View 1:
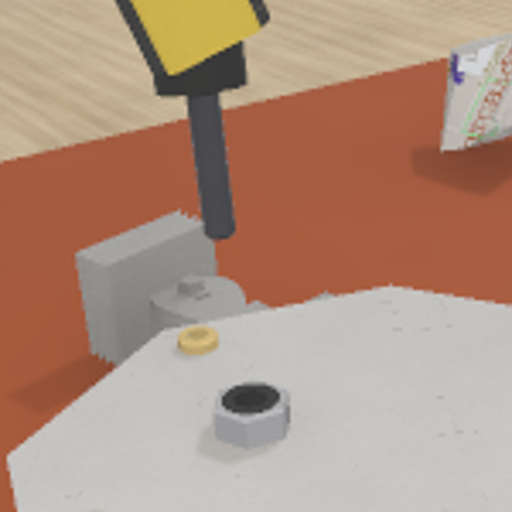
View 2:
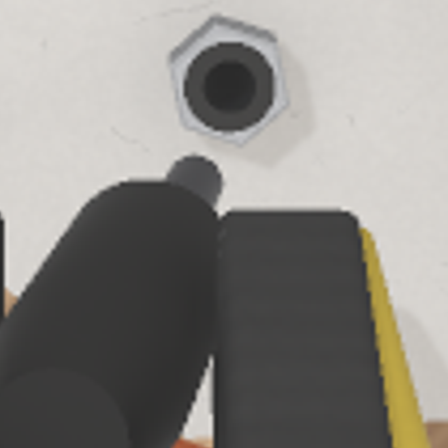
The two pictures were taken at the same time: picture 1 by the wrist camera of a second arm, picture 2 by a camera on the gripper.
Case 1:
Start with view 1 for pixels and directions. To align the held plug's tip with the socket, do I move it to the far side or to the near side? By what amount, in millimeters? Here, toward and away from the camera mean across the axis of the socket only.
near side, 3.0 mm

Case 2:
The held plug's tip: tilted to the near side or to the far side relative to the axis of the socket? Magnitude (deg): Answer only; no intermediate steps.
near side, 10°

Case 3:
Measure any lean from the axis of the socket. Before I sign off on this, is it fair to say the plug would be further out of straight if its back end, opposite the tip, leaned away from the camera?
Yes
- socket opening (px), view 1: x=250, y=398
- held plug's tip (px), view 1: x=220, y=237
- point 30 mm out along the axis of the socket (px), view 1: x=229, y=179
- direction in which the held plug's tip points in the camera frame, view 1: [0.10, 0.94, 0.32]
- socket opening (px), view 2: x=229, y=86
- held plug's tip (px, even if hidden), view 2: x=196, y=180
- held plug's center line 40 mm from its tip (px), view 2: x=70, y=415
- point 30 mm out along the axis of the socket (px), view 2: x=248, y=199
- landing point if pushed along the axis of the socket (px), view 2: x=190, y=102
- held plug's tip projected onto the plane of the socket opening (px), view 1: x=236, y=388

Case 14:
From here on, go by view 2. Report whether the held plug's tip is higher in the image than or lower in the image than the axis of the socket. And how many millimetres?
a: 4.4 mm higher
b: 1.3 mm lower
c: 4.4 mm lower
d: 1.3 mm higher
b

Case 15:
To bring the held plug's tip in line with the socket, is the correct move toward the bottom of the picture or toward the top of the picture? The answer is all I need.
up
